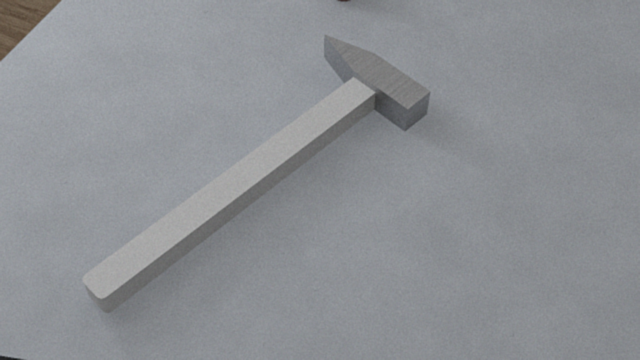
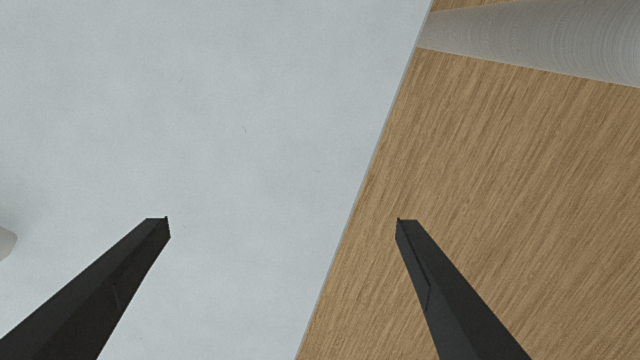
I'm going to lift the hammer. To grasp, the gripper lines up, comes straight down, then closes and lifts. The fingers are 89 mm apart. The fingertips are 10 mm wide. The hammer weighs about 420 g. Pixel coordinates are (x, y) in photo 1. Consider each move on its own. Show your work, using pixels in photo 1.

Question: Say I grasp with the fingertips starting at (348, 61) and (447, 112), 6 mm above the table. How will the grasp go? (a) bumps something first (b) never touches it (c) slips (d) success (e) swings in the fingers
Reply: Way in: a finger hits the hammer at (349, 43).
Answer: a

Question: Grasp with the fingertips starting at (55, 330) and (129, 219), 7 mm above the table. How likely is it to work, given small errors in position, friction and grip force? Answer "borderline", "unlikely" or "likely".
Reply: Way in: clear.
The fingers overlap it by 11 mm from their tips.
They meet a corner or a slope.
That's too steep for friction to hold.
Answer: unlikely

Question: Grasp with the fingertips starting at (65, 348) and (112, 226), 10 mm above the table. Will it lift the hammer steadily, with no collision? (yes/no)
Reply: Way in: clear.
The fingers overlap it by 9 mm from their tips.
They meet a corner or a slope.
That's too steep for friction to hold.
Answer: no

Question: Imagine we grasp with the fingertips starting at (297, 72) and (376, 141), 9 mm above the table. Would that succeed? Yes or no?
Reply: Way in: clear.
The fingers overlap it by 9 mm from their tips.
Width at the pads: 22 mm
Once gripped, the pads press on it head-on.
Weight: about 420 g
Center of mass: (360, 97), 18 mm horizontally from the middle of where it's gripped
The pads can hold that.
Answer: Yes

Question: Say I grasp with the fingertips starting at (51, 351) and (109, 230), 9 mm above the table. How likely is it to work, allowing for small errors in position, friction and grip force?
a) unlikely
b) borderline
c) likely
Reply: Way in: clear.
The fingers overlap it by 9 mm from their tips.
They only catch its edge, so the first finger pushes it aside.
Answer: a
